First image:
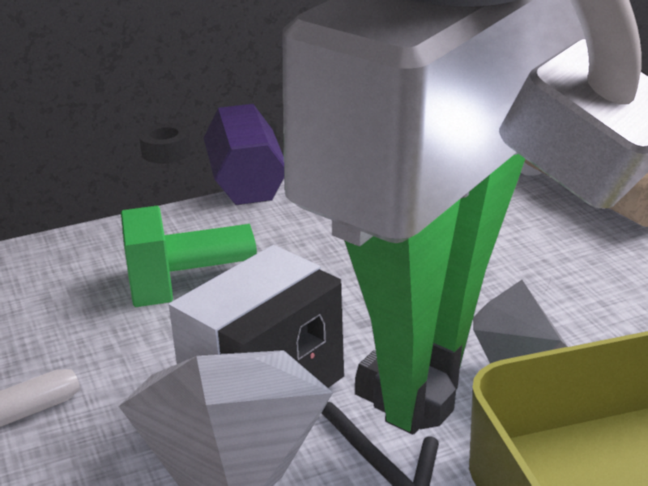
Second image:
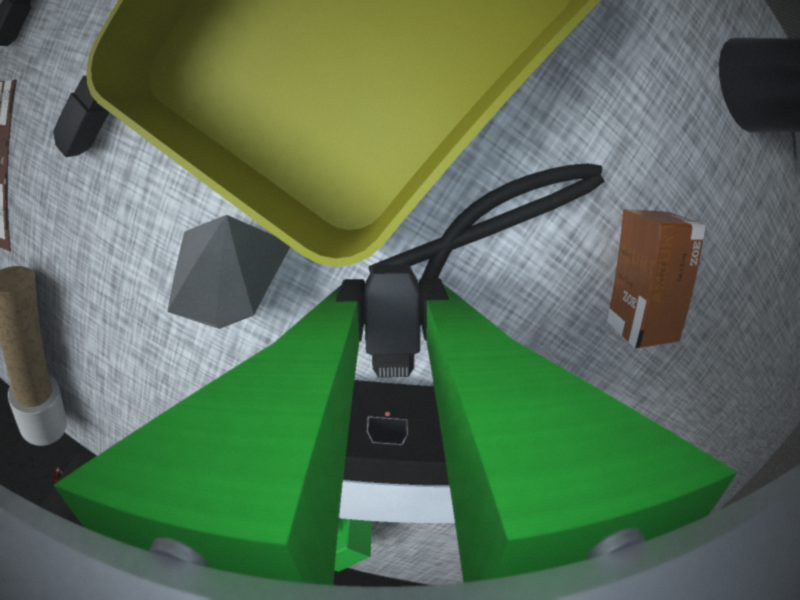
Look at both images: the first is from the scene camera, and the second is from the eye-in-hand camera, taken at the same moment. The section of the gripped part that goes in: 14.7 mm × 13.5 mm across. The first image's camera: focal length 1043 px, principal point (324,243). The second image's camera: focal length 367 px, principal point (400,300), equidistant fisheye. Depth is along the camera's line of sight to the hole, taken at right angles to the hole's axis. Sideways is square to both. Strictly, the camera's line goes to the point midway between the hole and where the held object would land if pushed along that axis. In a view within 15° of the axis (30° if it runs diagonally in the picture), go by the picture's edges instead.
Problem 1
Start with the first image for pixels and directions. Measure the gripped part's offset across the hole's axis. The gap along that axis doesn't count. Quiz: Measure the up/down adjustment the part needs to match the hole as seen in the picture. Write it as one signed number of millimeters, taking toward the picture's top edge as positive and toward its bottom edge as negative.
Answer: +2 mm
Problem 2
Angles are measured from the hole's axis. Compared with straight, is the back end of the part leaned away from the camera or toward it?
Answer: Away from the camera
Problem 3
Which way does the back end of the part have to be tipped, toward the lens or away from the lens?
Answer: Toward the lens
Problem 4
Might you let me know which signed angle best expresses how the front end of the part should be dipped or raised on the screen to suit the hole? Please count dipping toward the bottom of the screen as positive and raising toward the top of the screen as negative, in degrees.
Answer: -3°
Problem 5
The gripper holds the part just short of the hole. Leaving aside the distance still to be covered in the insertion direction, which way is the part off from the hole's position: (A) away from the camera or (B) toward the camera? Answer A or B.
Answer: A
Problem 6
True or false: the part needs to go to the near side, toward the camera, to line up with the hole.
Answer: True
